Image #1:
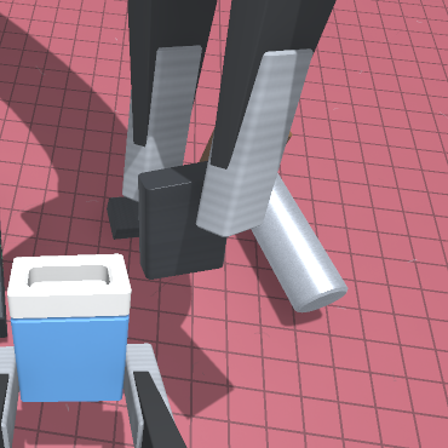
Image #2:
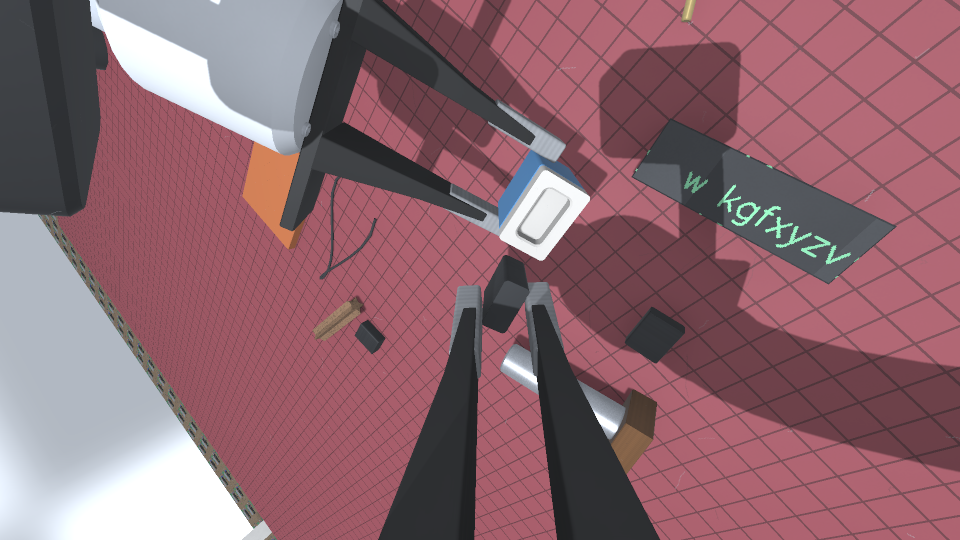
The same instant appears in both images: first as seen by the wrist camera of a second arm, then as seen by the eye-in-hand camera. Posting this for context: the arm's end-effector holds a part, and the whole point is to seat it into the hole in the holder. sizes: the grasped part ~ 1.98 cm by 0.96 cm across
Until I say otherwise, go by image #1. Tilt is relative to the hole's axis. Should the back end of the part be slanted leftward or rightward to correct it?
It should be slanted rightward.

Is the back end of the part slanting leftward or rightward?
It slants leftward.

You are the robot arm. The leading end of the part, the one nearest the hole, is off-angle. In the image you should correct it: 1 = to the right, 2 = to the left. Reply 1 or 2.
2

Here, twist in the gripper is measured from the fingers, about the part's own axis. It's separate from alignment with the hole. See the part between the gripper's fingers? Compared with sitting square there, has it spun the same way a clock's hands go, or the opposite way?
It has spun the same way as a clock's hands, by 29.4°.

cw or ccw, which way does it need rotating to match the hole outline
cw

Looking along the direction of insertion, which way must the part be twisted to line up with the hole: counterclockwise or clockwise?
clockwise

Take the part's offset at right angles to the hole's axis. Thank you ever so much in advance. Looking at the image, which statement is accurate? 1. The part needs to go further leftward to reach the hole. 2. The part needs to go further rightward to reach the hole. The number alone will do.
1

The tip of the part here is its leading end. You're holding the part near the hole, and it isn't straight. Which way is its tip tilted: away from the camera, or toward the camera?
away

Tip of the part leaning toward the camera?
No
